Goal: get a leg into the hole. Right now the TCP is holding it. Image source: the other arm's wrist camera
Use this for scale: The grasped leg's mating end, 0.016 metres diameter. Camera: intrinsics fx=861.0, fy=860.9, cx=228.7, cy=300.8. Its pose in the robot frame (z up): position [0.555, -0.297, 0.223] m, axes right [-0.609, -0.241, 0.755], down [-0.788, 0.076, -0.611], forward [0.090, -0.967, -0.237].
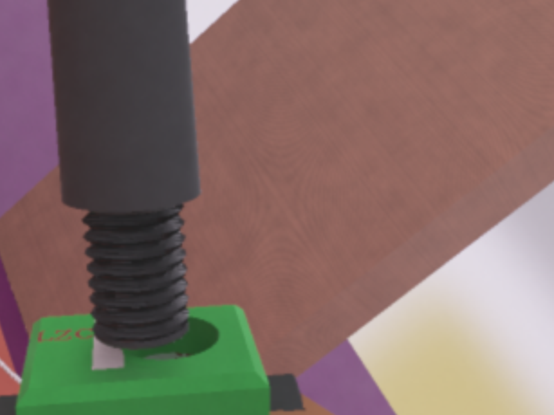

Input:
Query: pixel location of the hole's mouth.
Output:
(167, 336)
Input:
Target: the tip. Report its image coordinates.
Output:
(141, 332)
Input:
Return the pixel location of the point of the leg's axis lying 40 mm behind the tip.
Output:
(122, 77)
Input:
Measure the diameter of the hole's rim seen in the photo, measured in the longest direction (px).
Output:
104 px
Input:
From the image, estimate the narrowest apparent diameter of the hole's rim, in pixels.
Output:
44 px
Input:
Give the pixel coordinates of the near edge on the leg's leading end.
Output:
(142, 349)
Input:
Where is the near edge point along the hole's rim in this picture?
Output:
(169, 359)
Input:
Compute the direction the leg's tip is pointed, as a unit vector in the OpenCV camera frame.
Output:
[0.03, 0.94, 0.34]
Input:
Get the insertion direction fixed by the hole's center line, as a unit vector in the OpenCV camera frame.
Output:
[0.02, 0.92, 0.39]
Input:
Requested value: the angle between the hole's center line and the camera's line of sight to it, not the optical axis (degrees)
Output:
65.0°
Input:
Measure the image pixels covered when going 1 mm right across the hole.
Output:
6.0
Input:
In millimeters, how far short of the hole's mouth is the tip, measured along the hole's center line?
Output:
2.9 mm
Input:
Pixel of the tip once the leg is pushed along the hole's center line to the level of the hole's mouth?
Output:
(142, 348)
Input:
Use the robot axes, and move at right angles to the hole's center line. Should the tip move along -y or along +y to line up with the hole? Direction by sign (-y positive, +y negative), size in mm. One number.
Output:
4.9
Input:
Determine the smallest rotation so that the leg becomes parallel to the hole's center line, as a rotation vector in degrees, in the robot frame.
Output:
[-1, -1, 2]
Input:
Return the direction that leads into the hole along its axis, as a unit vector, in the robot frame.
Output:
[-0.70, -0.31, -0.64]
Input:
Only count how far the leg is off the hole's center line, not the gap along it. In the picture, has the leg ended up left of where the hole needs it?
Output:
Yes
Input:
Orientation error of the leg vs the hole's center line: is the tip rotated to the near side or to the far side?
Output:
near side
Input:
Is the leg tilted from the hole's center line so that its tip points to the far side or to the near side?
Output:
near side
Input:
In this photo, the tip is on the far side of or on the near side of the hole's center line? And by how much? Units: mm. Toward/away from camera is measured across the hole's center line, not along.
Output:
near side, 4.0 mm
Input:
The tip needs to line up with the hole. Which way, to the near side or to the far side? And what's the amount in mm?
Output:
far side, 4.0 mm
